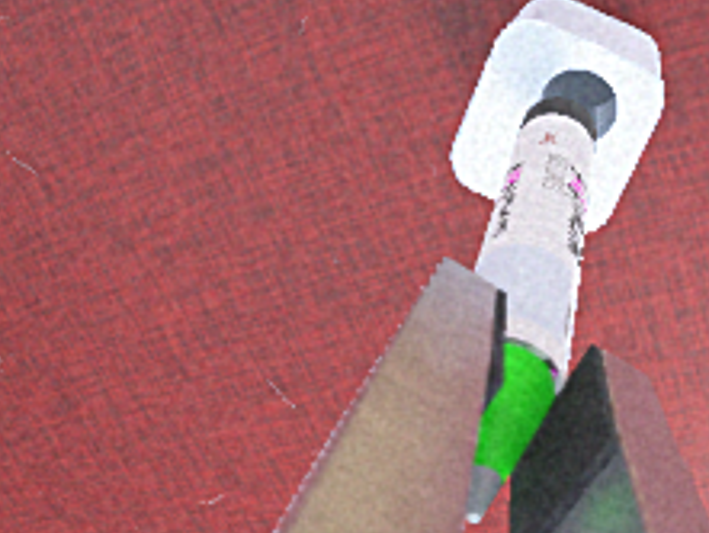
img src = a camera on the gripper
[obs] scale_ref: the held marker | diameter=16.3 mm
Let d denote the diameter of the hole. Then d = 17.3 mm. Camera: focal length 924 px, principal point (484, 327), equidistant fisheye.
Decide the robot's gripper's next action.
Swing the held marker's tail end 7° up in the image, pivoting on its leading end. Move the held marker 3.7 mm right and 4.0 mm up in the image. Then push it straight in.

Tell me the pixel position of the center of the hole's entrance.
(578, 107)

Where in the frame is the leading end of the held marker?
(558, 130)

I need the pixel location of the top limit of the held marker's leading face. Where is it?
(559, 99)

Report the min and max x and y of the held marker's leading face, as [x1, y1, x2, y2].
[525, 99, 591, 160]

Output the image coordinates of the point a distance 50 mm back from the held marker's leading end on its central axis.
(534, 242)

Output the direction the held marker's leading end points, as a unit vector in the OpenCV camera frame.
[0.15, -0.56, 0.81]

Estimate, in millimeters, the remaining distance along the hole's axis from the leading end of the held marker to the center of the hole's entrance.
Unclear when looking along the axis: roughly 0 to 18 mm. A side view would help.

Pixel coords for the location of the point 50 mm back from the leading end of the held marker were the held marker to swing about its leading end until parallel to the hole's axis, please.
(531, 209)

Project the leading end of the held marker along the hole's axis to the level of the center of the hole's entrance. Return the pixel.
(561, 123)
